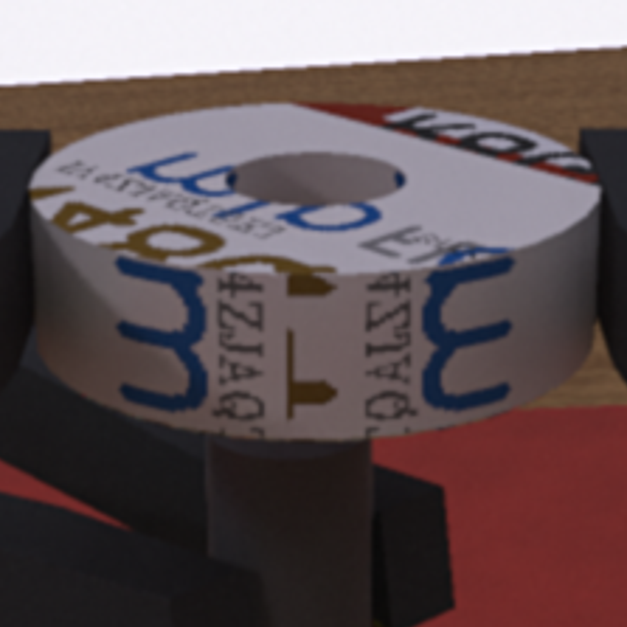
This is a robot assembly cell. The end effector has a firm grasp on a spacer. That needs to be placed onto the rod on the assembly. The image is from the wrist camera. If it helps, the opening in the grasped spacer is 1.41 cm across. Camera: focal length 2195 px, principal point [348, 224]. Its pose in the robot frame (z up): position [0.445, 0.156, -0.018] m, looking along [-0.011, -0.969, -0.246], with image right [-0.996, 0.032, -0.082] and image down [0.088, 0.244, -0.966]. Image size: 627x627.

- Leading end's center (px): [316, 328]
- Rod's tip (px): [289, 424]
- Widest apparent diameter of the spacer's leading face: 557 px
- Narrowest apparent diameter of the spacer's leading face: 203 px
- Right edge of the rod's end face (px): [372, 424]
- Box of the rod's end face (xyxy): [206, 392, 371, 459]
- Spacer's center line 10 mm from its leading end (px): [315, 208]
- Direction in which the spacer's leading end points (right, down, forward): [0.00, 0.95, 0.32]
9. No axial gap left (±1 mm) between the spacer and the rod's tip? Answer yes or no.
No
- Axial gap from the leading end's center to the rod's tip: 8.5 mm
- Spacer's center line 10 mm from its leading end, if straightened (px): [315, 208]
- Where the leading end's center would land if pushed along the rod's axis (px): [316, 427]
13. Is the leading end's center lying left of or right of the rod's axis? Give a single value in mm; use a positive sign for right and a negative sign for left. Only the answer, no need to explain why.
2.2
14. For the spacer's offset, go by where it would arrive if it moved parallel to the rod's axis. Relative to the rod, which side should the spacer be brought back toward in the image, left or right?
Left
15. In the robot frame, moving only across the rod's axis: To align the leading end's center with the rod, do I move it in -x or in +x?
+x
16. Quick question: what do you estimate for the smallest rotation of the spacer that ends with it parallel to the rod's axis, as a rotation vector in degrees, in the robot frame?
[0, 0, 0]
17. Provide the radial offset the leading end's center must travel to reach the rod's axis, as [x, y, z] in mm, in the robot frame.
[2.2, -0.6, 0.2]
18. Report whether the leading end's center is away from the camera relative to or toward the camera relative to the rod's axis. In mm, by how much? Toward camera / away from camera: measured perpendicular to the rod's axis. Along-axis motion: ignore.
Toward, 0.5 mm
